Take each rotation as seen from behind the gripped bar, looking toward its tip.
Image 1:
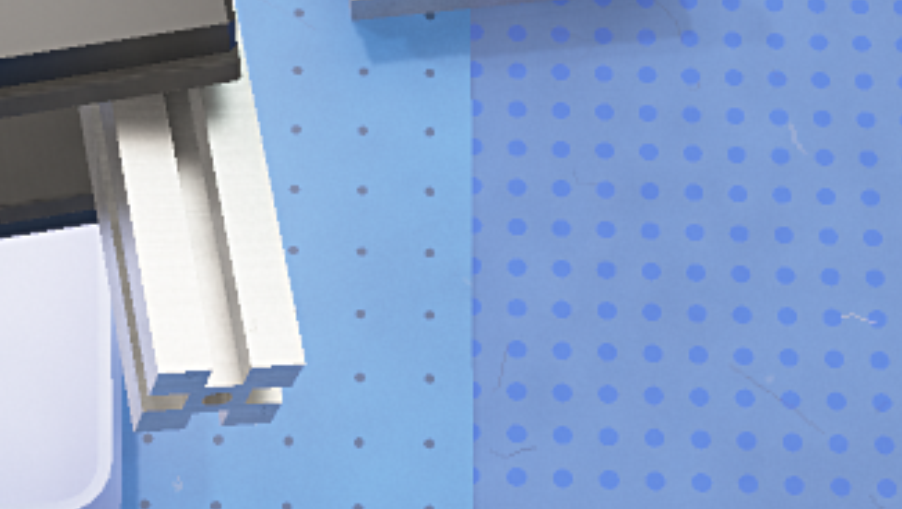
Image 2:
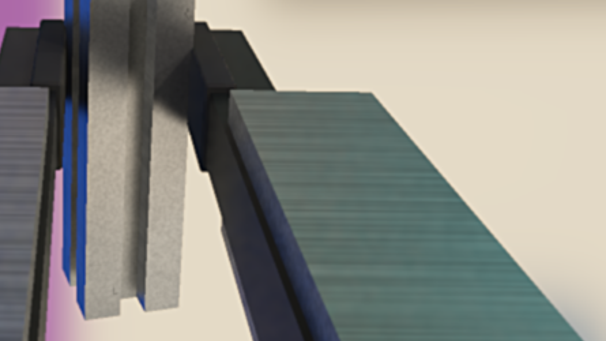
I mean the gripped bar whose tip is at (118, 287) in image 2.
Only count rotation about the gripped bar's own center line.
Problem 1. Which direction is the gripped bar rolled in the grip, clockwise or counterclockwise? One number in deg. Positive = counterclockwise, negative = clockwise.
14.4
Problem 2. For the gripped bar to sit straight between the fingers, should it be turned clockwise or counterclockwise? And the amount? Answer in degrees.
clockwise, 14.4°
